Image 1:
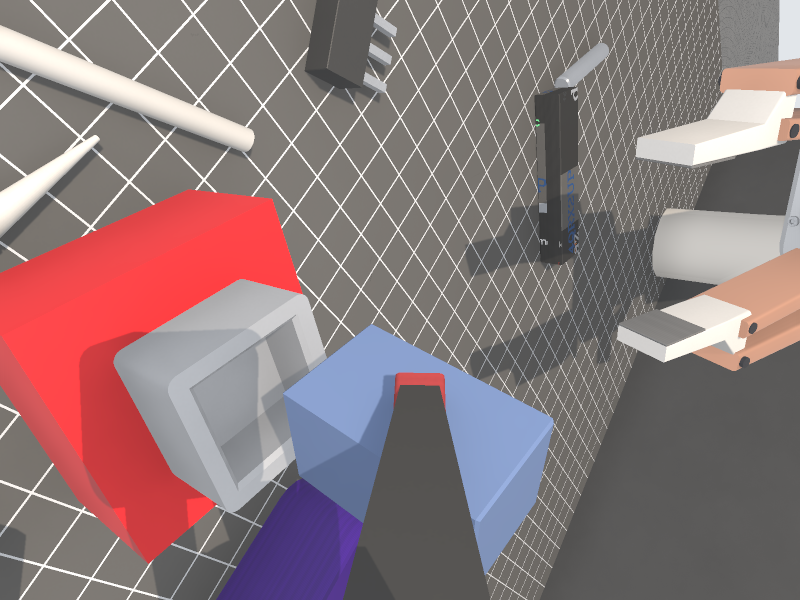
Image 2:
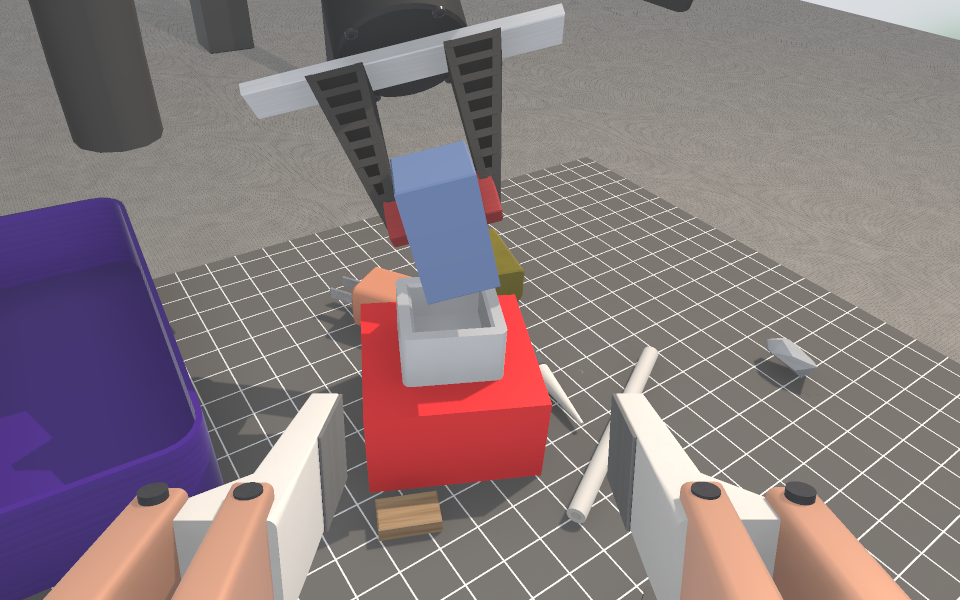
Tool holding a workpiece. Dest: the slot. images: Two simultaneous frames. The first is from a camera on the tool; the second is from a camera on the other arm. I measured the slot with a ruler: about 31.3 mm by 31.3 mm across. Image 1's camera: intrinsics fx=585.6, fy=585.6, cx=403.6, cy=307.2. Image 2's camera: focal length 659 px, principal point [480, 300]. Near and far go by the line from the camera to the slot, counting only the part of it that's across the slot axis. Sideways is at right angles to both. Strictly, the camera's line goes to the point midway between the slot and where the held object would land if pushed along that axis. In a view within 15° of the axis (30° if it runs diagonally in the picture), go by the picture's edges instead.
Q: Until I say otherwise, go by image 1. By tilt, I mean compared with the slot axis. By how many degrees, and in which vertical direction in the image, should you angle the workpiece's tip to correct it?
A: 8° down
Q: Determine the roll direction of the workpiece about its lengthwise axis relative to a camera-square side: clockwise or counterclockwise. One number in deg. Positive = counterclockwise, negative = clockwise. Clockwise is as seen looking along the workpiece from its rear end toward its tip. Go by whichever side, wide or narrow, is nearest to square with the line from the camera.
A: -32
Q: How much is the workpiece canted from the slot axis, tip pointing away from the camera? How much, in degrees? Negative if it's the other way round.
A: -11
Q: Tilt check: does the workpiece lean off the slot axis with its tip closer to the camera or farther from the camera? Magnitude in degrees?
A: closer, 11 degrees
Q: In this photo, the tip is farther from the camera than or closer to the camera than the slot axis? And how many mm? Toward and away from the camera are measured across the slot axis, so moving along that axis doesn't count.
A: farther, 1 mm
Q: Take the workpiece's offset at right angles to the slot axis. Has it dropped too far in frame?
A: No
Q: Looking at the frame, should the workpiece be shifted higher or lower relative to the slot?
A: Lower
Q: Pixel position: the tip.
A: [333, 398]
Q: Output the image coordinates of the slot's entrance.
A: [268, 401]
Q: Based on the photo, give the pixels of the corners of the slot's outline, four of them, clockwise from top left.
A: [196, 389], [295, 320], [325, 411], [240, 485]
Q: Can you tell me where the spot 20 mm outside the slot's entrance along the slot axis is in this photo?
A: [320, 425]
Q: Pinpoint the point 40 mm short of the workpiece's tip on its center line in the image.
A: [471, 485]
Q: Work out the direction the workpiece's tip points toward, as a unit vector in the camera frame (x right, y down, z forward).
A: [-0.79, -0.38, 0.49]
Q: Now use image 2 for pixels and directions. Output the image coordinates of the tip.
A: [459, 275]
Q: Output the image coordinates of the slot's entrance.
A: [449, 304]
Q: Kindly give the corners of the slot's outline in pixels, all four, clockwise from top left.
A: [409, 285], [479, 281], [491, 325], [415, 330]
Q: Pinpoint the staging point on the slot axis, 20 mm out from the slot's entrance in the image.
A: [449, 265]
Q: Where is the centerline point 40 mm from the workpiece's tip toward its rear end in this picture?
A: [436, 188]
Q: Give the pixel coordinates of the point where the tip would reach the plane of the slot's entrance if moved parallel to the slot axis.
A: [458, 313]
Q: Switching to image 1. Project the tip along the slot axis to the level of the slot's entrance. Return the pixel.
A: [282, 378]
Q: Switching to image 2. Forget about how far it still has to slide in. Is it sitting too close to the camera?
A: Yes
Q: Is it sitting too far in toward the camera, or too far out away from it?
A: Too far in toward the camera
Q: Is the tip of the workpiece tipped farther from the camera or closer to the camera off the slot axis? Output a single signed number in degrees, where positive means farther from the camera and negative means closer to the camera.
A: +1
